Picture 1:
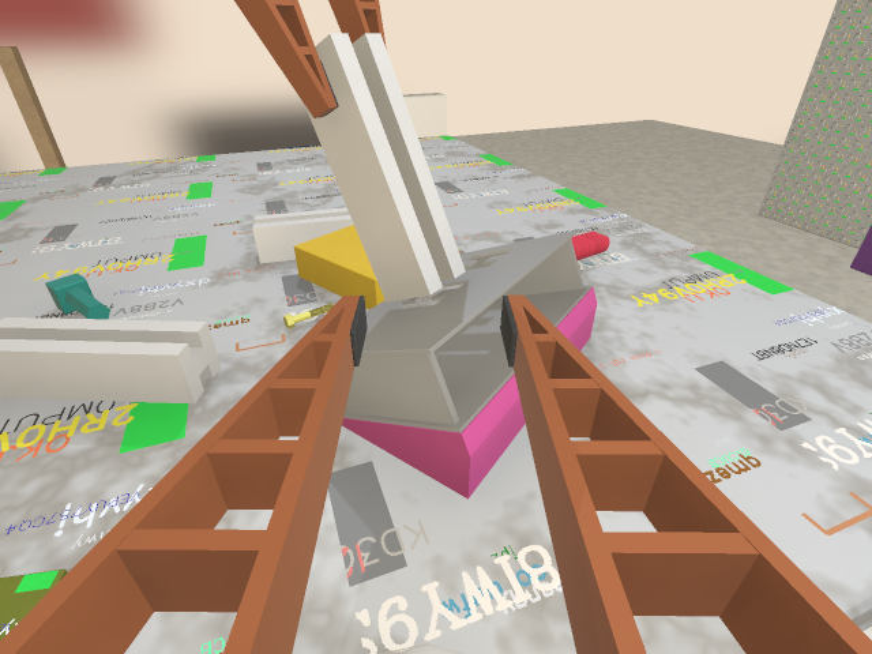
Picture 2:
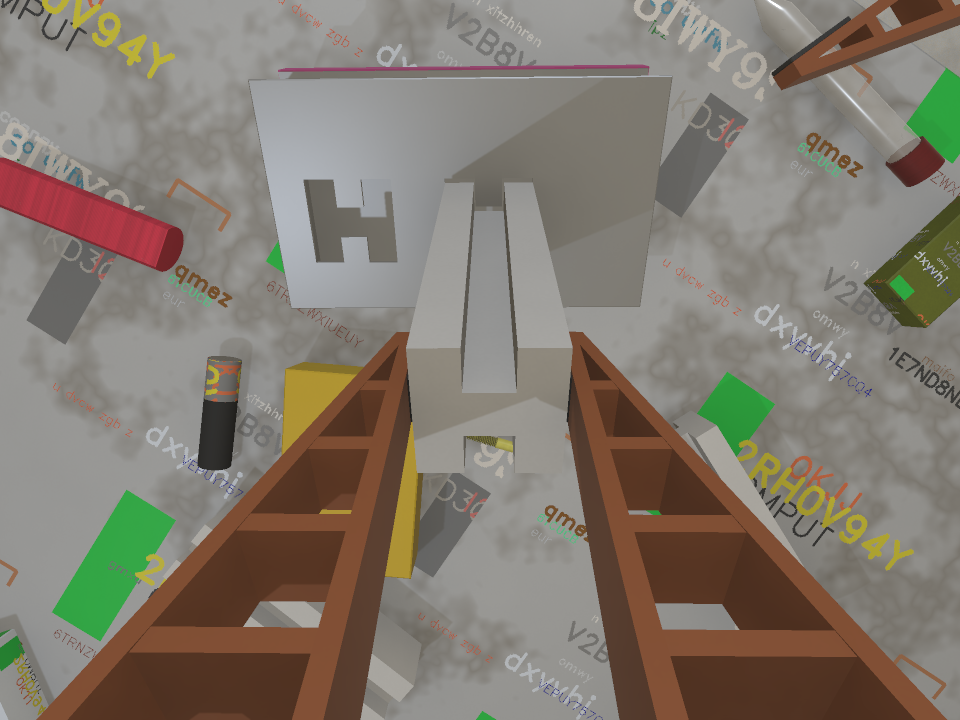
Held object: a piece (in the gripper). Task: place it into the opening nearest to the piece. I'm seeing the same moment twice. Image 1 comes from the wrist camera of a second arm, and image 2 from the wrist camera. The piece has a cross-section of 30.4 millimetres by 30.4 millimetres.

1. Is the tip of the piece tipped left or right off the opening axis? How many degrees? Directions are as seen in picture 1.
1.0 degrees right
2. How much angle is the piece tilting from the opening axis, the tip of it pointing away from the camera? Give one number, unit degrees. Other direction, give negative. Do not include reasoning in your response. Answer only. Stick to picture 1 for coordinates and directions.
-1.2
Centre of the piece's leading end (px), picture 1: [426, 287]
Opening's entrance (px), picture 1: [429, 295]
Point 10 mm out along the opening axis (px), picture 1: [422, 276]
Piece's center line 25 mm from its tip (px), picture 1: [408, 240]
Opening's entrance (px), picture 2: [488, 221]
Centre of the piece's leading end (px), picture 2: [489, 225]
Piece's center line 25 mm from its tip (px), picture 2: [489, 250]
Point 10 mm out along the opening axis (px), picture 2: [488, 230]
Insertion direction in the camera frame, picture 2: [0.01, -0.50, 0.86]
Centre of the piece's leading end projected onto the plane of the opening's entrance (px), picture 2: [488, 221]
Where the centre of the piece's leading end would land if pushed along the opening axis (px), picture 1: [429, 295]
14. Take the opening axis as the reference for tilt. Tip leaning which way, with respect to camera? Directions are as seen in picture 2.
Toward the camera.
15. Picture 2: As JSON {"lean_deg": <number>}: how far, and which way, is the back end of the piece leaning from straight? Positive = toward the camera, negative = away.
{"lean_deg": -1.5}
